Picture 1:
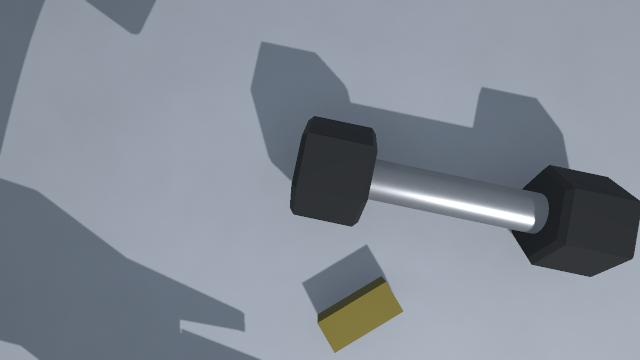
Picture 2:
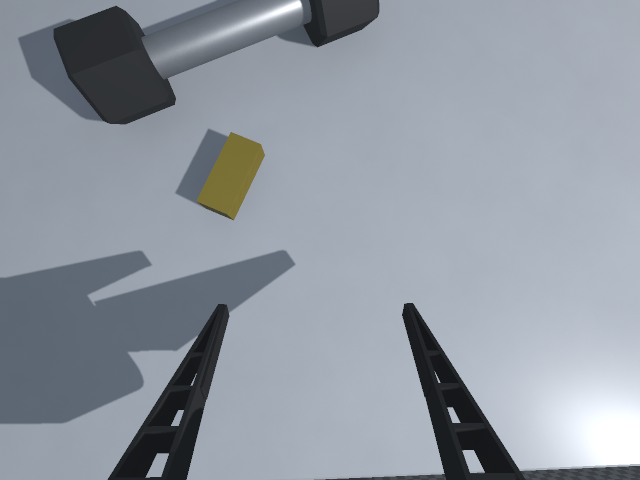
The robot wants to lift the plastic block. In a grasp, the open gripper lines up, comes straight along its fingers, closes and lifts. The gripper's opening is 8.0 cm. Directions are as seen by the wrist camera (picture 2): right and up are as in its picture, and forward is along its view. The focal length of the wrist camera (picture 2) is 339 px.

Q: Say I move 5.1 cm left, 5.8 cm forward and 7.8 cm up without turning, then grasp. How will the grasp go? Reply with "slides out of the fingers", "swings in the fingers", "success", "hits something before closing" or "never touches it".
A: success

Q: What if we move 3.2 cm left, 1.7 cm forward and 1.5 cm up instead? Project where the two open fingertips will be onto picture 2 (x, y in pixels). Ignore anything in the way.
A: (174, 273) and (332, 272)

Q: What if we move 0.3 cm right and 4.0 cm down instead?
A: (234, 398) and (409, 396)

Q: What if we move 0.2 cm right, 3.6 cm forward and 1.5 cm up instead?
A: (248, 270) and (390, 269)

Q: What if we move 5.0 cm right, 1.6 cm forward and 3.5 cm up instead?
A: (335, 234) and (493, 233)

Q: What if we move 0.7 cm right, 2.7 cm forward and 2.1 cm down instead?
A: (255, 338) and (404, 337)
